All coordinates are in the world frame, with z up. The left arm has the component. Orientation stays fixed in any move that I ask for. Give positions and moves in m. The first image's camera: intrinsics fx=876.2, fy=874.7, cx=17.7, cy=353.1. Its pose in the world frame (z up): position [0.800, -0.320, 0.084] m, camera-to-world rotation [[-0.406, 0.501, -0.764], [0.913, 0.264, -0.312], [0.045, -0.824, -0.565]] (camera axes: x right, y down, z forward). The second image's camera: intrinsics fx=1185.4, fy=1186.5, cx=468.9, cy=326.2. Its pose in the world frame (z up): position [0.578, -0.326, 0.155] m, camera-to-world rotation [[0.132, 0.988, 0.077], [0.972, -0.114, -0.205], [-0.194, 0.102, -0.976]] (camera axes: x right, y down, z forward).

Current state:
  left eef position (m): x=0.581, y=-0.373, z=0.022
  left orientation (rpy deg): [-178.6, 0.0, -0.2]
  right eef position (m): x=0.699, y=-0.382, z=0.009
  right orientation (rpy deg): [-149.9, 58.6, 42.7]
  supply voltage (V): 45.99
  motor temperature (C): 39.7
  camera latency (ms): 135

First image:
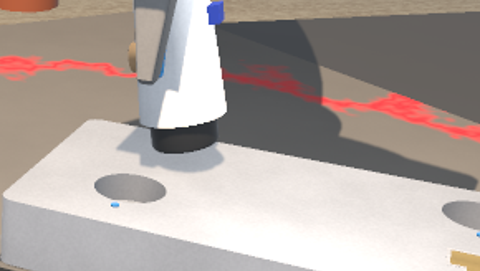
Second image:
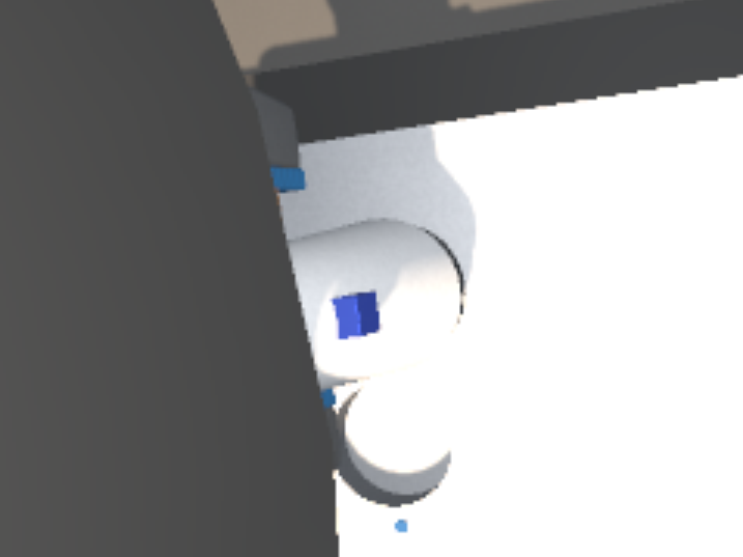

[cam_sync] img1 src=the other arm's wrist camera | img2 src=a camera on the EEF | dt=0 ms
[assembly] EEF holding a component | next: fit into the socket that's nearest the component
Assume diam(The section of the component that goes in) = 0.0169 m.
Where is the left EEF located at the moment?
x=0.581, y=-0.373, z=0.022
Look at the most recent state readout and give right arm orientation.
[-149.9, 58.6, 42.7]
